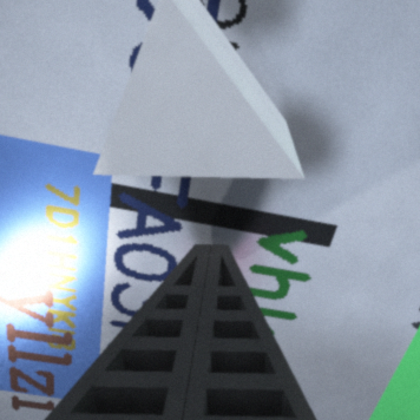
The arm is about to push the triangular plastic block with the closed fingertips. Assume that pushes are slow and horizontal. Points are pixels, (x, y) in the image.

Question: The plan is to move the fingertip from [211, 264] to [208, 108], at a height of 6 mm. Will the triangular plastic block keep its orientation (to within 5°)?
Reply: Yes.
